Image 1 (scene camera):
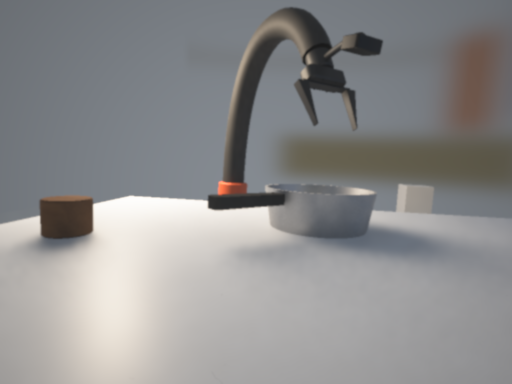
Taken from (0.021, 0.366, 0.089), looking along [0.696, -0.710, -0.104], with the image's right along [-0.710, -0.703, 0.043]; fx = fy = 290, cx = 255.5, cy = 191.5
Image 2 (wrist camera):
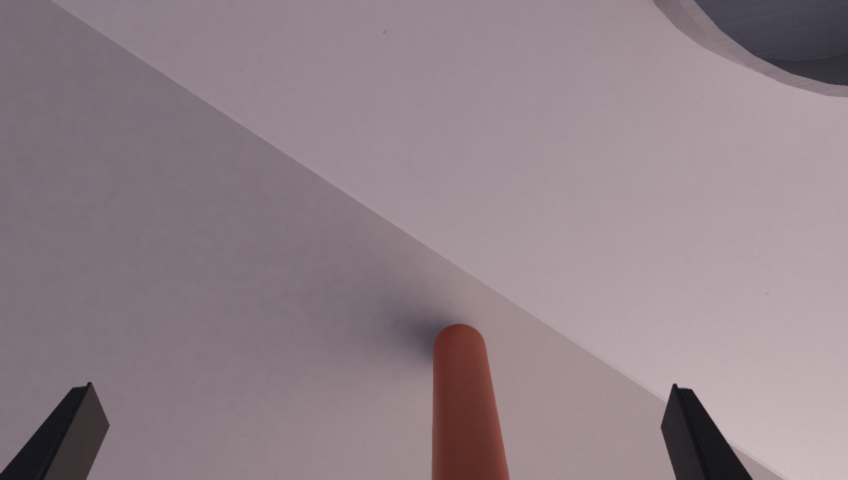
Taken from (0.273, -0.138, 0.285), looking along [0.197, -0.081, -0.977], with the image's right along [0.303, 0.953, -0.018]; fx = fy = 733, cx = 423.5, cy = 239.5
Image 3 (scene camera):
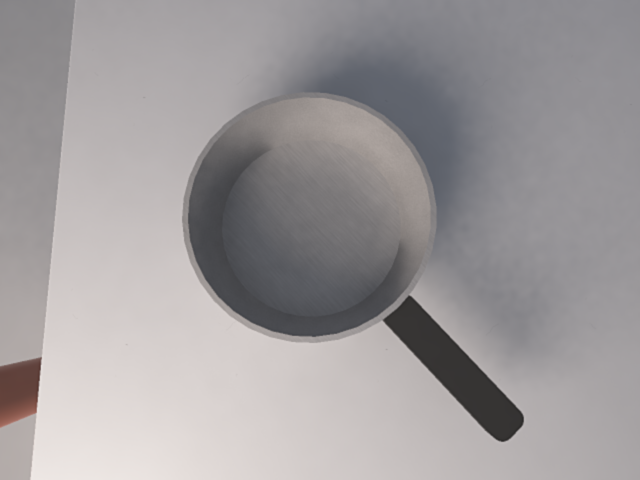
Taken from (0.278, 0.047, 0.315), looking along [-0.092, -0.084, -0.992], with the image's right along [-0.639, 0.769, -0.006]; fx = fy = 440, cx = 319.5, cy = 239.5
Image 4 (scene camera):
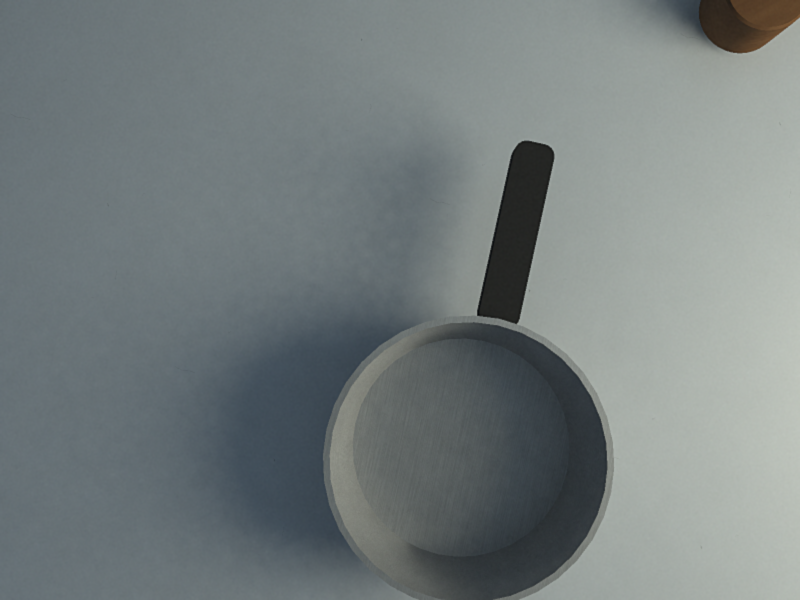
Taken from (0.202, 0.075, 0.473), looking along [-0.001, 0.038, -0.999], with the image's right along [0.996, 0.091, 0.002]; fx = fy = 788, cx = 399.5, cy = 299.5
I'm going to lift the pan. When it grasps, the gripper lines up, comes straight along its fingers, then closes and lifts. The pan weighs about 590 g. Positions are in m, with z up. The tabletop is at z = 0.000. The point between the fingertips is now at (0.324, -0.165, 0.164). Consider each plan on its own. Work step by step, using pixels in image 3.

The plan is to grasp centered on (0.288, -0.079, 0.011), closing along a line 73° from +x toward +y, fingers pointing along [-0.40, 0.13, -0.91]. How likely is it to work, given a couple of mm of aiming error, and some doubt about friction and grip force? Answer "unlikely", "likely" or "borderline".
Open fingertips: (141, 133) and (213, 250)
Their height above the table: 0.011 m
Way in: a finger hits the pan at (204, 253).
Answer: unlikely

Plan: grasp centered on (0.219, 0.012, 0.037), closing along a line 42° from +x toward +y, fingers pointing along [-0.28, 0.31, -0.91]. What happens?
Open fingertips: (336, 115) and (343, 268)
Their height above the table: 0.037 m
Way in: a finger hits the pan at (332, 100).
Answer: A finger hits the pan on the way in.
